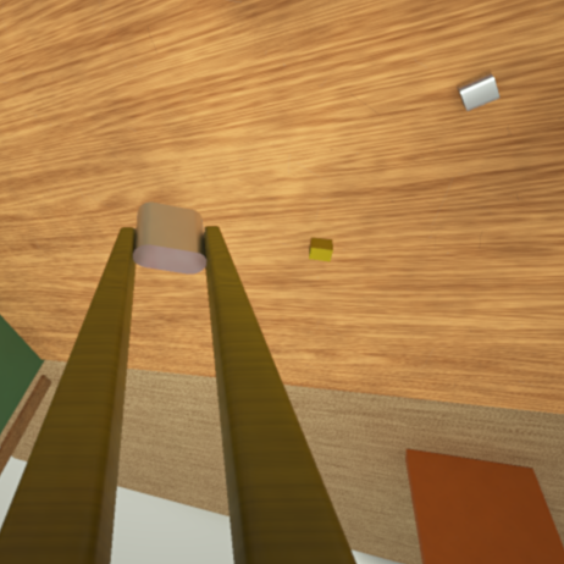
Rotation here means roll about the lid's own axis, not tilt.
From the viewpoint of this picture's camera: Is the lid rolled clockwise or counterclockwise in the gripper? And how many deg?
Clockwise, 14.8°

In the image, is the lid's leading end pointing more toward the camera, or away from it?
Away

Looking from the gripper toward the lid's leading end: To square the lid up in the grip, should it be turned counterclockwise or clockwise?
Counterclockwise

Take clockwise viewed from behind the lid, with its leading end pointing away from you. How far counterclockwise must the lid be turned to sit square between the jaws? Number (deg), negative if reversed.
14.8

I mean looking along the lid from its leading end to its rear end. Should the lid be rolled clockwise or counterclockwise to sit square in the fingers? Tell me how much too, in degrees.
Clockwise, 14.8°
